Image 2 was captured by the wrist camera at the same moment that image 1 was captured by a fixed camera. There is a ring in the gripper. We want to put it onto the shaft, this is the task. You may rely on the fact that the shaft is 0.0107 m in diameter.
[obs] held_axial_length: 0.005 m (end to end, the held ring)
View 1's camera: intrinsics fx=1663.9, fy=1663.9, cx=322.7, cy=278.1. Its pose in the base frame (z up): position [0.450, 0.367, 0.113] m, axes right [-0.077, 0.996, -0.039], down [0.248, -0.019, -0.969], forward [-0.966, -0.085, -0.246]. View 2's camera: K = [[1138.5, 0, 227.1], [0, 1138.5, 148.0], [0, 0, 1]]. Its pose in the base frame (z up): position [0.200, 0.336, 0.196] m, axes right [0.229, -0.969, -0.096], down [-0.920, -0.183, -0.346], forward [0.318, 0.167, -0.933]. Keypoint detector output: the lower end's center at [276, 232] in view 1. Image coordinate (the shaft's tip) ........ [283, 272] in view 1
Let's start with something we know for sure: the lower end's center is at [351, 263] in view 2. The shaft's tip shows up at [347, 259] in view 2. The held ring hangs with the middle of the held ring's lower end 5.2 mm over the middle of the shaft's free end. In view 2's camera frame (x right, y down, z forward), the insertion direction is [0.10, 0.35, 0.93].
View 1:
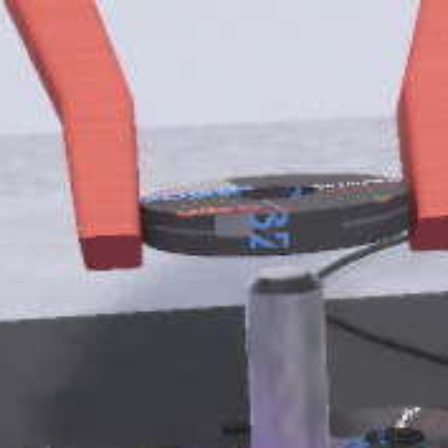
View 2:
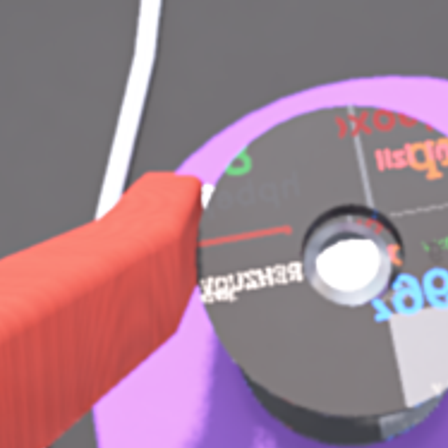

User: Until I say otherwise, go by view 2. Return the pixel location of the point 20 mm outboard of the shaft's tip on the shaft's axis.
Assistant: [347, 212]

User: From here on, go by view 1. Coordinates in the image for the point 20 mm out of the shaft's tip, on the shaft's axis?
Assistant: [276, 124]

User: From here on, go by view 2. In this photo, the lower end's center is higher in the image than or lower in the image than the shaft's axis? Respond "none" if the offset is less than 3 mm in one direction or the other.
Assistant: none

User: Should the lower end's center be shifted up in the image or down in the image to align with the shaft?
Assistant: up

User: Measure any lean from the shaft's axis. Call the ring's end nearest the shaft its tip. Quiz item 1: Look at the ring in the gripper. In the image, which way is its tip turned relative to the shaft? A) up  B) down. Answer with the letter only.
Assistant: A

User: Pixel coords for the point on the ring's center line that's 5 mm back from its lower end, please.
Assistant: [352, 254]

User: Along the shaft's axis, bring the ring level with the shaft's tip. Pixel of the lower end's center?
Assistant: [351, 274]

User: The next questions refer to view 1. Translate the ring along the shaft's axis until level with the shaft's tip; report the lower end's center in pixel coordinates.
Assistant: [278, 269]
